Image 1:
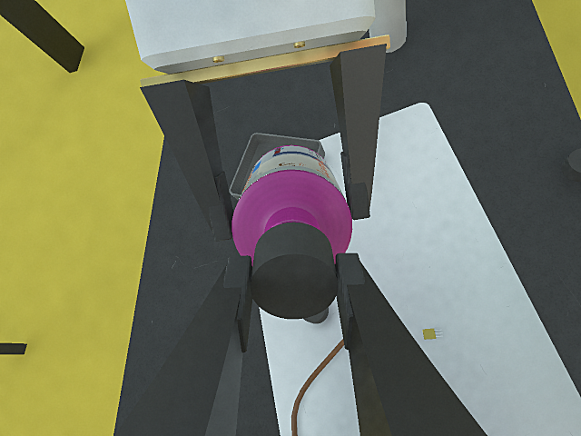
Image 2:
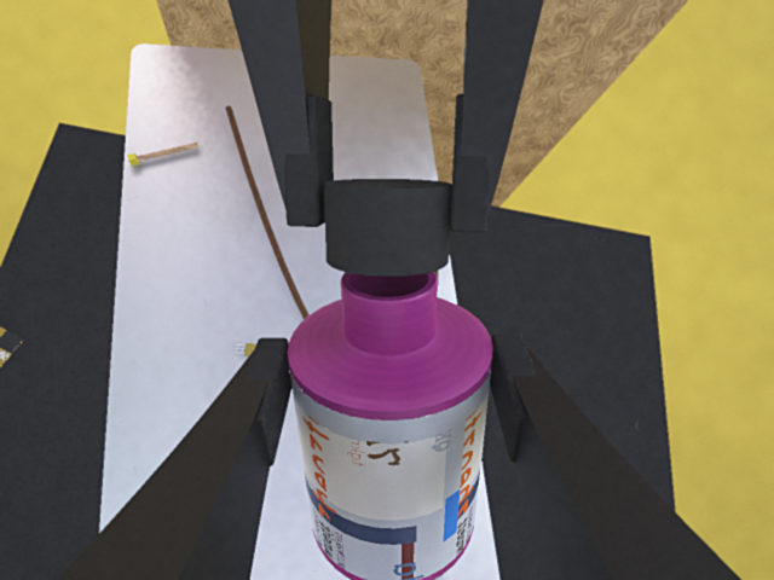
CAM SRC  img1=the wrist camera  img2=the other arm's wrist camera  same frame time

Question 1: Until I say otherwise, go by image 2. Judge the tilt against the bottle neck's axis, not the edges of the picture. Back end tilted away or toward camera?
away
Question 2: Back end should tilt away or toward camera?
toward
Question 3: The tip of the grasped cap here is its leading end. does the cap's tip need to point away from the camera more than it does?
yes
